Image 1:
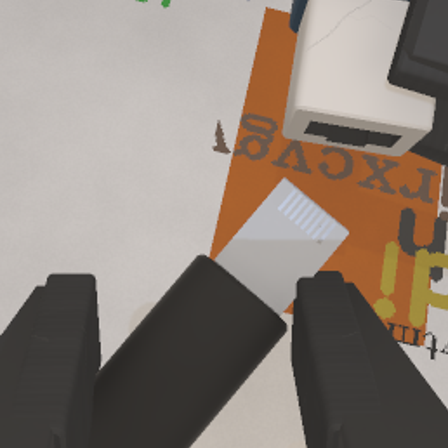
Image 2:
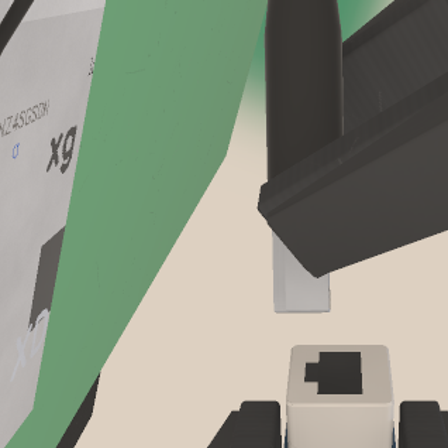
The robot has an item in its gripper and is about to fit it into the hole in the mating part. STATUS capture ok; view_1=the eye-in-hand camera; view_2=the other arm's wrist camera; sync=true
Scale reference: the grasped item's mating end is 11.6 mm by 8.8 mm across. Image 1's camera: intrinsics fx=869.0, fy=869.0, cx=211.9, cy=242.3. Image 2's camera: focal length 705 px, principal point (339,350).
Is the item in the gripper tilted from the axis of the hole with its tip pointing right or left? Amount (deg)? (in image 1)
right, 31°

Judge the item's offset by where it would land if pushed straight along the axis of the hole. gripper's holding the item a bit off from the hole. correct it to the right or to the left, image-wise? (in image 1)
to the right

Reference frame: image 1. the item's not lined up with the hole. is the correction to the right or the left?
to the right

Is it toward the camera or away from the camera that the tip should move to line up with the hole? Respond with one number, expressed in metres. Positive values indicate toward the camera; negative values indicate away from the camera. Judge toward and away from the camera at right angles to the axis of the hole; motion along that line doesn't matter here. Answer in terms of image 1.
0.005

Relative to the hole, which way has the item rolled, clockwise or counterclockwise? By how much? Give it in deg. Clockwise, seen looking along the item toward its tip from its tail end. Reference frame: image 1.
0°
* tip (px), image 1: (314,207)
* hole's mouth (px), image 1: (351,134)
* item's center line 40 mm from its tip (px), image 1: (126,430)
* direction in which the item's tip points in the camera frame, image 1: [0.65, -0.76, 0.07]
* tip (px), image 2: (309,312)
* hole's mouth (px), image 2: (339,372)
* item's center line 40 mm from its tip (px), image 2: (304,61)
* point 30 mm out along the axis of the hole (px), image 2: (339,198)
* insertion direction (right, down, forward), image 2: [0.00, 0.84, 0.54]
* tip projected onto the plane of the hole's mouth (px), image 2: (310,362)
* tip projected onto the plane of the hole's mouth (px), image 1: (324,139)

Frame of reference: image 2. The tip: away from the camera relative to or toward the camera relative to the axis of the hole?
away

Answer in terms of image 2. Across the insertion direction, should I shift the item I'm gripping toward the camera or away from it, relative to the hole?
I should shift it toward the camera.
